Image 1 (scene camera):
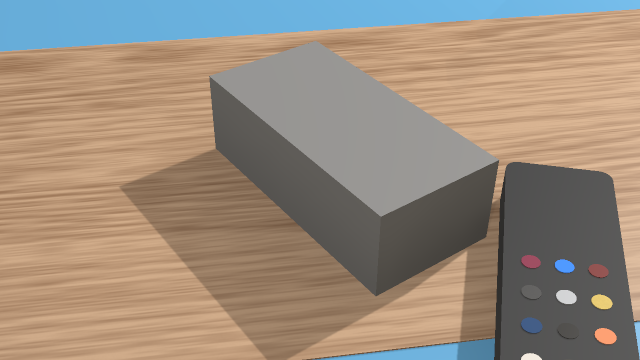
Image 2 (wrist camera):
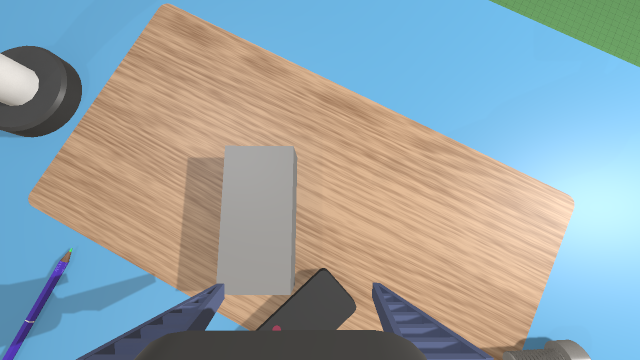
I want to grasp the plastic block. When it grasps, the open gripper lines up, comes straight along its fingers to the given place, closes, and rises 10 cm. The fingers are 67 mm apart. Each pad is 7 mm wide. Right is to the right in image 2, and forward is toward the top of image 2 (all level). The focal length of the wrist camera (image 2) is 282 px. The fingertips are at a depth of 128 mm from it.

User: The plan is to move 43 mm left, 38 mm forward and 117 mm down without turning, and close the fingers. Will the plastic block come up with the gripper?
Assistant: Yes.
